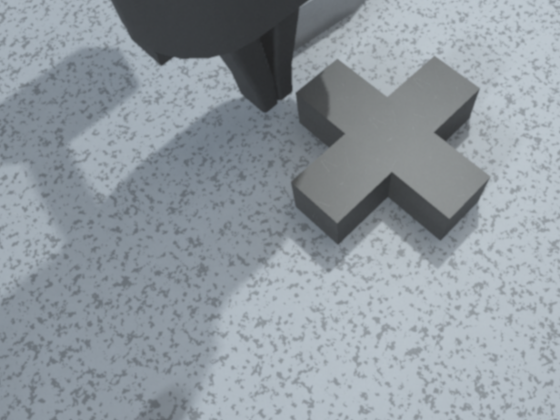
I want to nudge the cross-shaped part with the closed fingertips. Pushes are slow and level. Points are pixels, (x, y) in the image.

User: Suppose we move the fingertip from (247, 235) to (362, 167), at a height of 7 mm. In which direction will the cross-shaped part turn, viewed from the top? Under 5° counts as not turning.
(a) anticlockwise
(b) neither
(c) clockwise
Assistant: b
